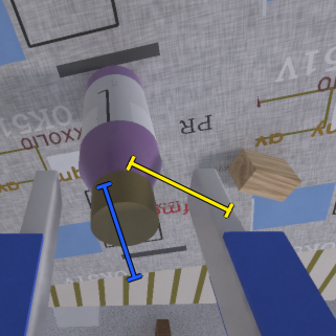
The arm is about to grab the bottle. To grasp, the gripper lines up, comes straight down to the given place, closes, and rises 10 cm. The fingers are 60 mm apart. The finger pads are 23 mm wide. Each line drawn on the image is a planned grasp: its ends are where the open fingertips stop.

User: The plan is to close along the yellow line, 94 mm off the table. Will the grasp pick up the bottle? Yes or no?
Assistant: No
